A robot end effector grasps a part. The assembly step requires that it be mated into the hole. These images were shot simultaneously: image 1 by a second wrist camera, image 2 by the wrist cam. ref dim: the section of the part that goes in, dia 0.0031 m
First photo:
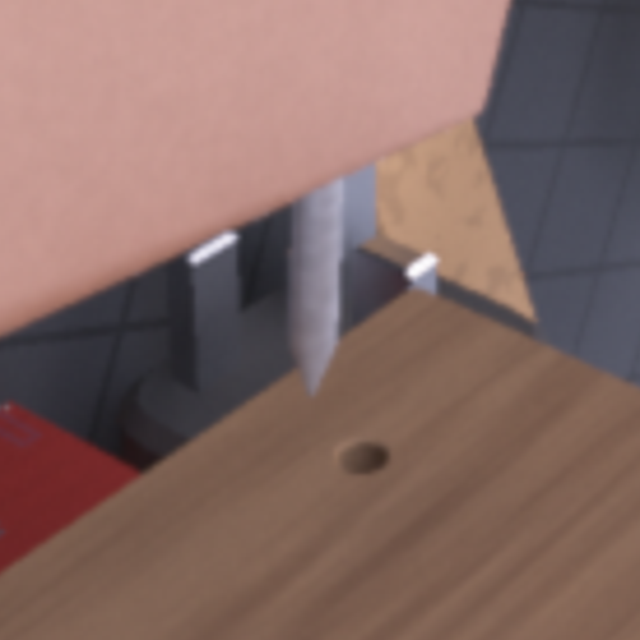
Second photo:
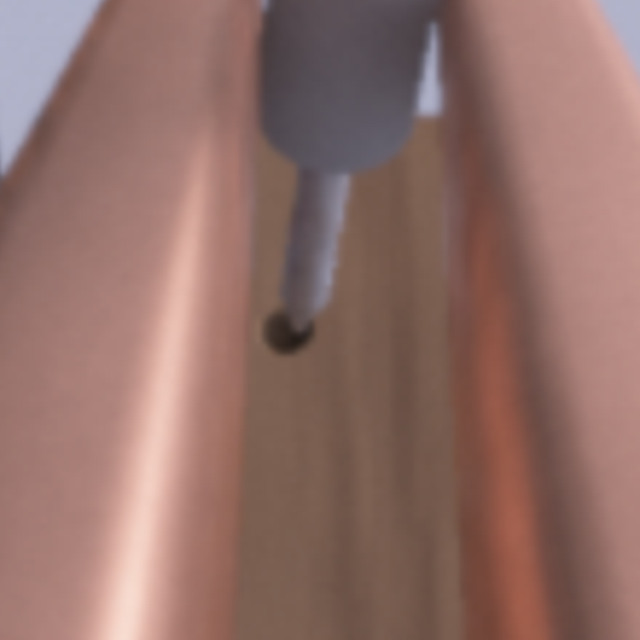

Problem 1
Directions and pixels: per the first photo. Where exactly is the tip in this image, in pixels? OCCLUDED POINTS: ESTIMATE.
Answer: x=310, y=393

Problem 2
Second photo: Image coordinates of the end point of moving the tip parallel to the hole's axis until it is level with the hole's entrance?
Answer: x=299, y=408

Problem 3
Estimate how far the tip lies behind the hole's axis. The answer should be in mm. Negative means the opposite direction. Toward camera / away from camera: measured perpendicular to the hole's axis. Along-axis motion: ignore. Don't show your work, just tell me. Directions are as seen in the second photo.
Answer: -6.2

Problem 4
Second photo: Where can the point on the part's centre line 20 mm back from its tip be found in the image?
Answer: x=325, y=159

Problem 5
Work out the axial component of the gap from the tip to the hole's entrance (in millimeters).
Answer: 9.9

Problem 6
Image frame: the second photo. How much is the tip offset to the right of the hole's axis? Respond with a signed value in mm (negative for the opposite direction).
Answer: 0.9

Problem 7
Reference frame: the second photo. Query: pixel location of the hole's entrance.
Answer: x=285, y=330

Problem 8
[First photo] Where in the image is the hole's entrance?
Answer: x=361, y=455

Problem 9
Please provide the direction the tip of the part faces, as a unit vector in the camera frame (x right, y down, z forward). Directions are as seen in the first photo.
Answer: [-0.12, 0.85, 0.51]

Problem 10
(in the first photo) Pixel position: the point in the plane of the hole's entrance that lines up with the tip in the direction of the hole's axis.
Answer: x=314, y=507

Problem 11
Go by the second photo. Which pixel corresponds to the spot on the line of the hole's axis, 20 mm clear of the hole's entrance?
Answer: x=280, y=161

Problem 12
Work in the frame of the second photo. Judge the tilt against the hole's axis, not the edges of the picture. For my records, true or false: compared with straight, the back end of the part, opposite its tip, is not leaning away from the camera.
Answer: True

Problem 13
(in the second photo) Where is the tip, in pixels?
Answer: x=298, y=329

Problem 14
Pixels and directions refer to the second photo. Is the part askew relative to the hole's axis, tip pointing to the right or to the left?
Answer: Left

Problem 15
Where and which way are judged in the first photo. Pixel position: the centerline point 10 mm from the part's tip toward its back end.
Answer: x=314, y=279

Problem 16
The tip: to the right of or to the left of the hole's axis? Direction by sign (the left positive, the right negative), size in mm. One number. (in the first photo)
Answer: 3.4
